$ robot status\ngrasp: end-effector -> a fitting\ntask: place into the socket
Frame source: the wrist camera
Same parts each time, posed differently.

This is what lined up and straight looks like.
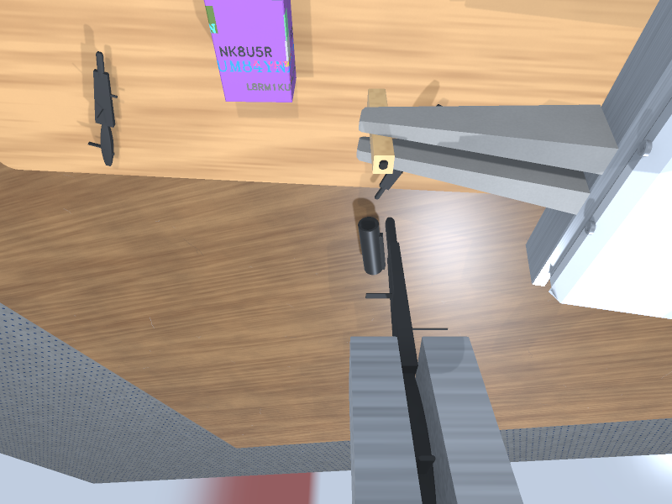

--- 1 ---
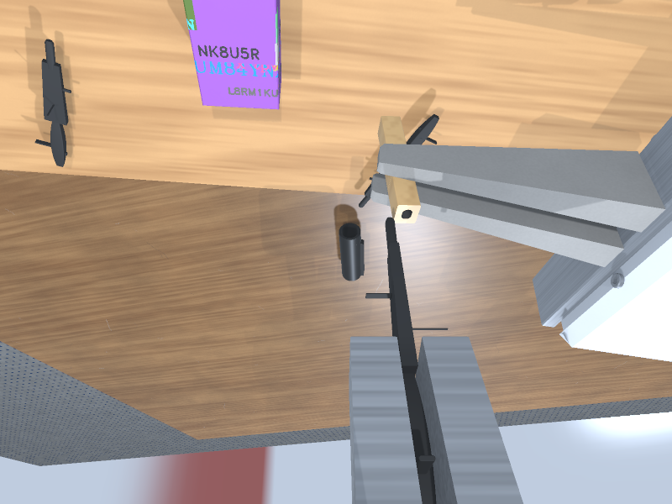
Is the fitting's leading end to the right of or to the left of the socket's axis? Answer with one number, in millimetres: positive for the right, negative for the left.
-5.3

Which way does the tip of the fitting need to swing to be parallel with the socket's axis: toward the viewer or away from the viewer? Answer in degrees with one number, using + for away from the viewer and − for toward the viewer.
-4

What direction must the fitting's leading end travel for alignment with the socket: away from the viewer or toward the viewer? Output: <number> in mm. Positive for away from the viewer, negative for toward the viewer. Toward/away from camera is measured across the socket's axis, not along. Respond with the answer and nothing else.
-0.8

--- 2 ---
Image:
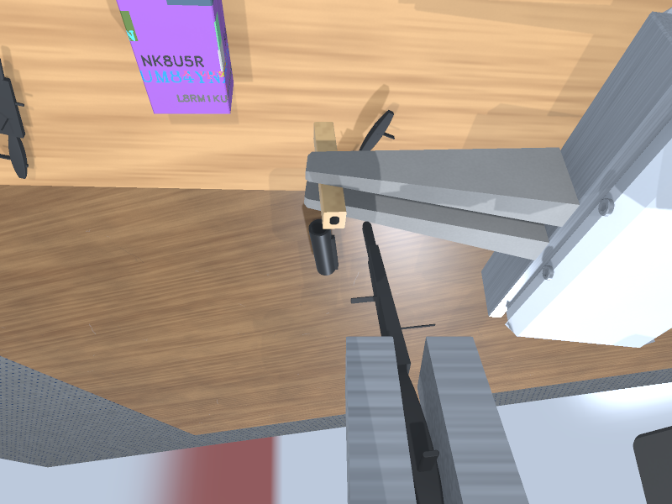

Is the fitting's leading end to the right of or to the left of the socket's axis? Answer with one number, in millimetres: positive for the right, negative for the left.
9.3

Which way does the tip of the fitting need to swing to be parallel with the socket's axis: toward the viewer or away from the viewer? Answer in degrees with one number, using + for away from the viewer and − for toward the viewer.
-7

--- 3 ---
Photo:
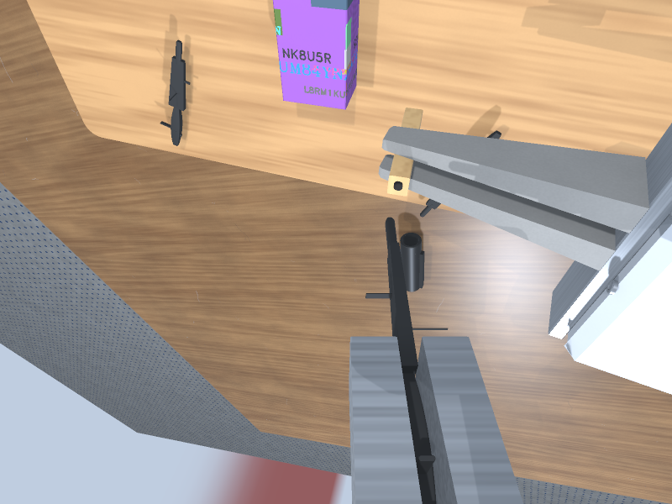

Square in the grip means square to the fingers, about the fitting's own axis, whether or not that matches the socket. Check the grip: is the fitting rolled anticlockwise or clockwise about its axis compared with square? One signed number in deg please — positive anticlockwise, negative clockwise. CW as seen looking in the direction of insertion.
0

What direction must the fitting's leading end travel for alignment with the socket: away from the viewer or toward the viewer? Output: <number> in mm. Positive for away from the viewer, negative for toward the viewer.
3.6

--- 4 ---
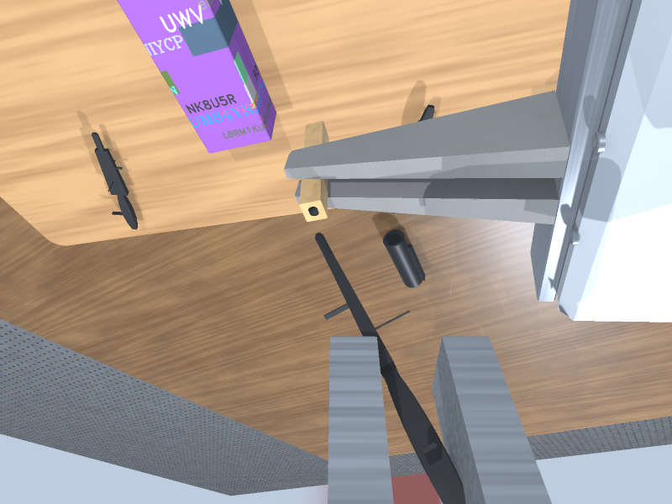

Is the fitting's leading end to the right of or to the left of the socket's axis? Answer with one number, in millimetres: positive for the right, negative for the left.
1.8

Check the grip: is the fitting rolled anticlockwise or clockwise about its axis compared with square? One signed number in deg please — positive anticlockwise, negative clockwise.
18

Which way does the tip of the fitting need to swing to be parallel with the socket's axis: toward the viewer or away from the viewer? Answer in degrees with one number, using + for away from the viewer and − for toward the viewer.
-6

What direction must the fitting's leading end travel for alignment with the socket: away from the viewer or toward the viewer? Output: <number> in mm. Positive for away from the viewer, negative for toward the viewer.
-1.9

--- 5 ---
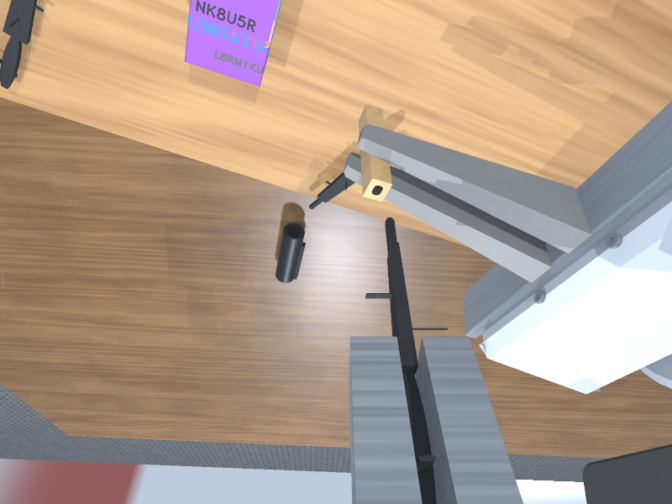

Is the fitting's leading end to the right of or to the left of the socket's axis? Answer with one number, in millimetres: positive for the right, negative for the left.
2.8

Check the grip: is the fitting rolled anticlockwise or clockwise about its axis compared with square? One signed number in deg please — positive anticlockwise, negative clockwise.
0

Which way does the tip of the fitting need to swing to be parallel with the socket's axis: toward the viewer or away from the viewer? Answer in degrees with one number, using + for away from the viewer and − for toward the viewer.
0

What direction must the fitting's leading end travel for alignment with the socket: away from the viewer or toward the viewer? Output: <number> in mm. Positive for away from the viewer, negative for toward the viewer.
-1.6

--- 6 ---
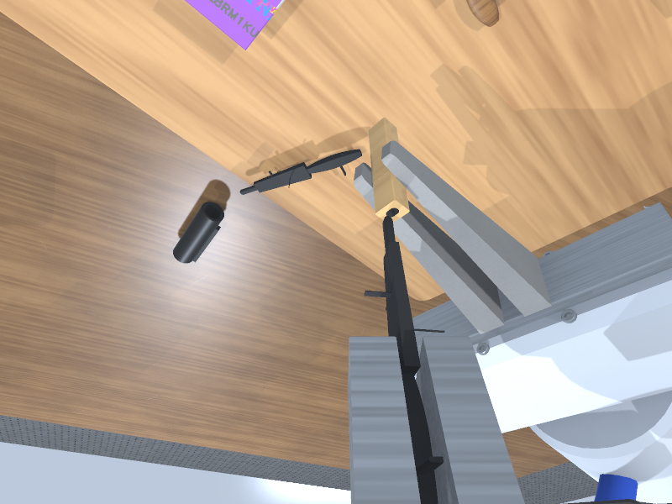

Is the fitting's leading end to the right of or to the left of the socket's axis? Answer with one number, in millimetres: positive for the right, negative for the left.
-1.7

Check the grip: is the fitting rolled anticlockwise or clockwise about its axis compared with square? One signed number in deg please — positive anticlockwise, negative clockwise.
-9

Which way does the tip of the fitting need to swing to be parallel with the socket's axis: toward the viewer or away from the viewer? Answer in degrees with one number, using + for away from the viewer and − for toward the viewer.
1

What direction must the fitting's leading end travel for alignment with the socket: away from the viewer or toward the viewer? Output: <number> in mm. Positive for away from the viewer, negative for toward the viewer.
-1.4

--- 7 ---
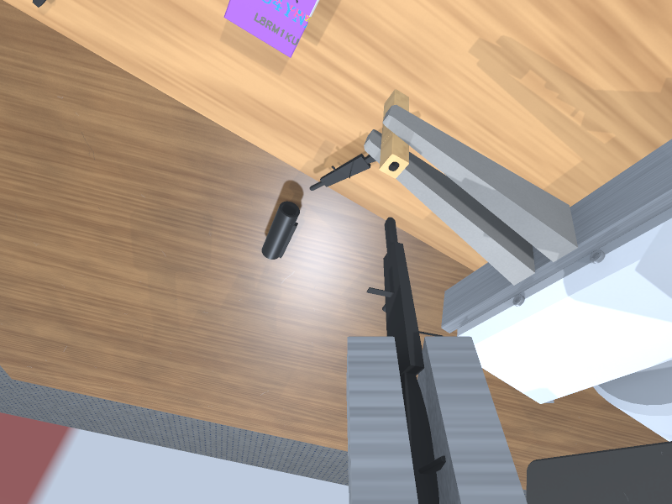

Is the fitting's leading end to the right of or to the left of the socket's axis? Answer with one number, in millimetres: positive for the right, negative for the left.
-0.7

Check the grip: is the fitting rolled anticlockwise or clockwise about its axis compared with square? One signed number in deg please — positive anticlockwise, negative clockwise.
-19

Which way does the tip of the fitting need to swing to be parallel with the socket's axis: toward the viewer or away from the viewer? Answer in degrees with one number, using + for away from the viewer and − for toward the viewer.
1

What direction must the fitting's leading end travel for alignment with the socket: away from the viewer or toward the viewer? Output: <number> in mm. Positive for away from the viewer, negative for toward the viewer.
-1.0
